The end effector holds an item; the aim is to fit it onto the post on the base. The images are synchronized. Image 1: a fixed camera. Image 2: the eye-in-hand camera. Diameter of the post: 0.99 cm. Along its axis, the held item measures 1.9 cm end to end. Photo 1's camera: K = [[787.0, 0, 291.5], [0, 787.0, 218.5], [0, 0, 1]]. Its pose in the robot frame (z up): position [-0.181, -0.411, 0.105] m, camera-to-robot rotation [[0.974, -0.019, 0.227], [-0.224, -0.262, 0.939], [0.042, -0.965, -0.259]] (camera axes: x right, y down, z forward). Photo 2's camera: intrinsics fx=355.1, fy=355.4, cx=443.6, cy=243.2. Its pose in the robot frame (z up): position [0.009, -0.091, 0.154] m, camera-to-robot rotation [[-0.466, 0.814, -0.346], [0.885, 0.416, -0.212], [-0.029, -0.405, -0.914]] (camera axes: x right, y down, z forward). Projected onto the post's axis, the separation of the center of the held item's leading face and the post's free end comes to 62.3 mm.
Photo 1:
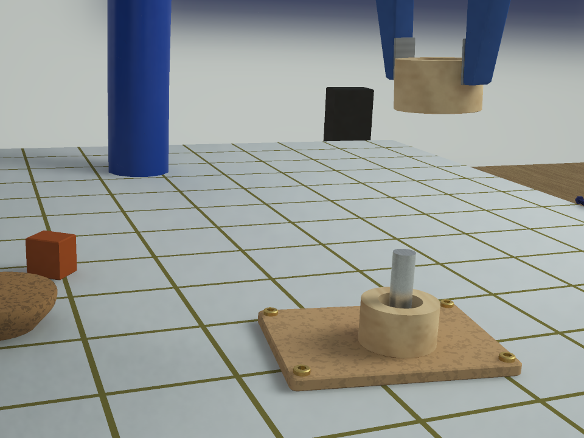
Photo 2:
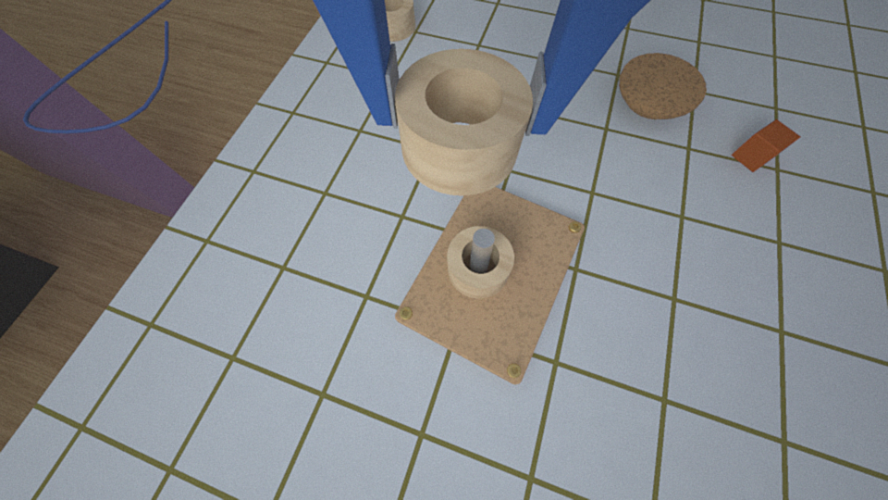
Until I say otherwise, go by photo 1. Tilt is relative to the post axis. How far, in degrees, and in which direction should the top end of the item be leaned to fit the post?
3° to the right

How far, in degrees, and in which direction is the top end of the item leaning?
3° to the left

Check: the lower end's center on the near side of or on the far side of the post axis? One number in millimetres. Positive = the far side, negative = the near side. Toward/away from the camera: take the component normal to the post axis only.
-8.3
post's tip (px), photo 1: [404, 252]
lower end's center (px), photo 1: [437, 109]
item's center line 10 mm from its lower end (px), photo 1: [438, 83]
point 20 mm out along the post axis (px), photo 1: [408, 206]
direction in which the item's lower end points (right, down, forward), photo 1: [0.00, 0.97, 0.24]
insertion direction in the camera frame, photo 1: [-0.04, 0.96, 0.26]
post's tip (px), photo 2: [483, 238]
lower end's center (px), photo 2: [459, 147]
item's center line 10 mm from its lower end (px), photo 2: [461, 123]
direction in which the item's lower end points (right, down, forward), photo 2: [-0.02, 0.42, 0.91]
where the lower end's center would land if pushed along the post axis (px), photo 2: [458, 236]
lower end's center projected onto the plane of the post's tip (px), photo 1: [423, 259]
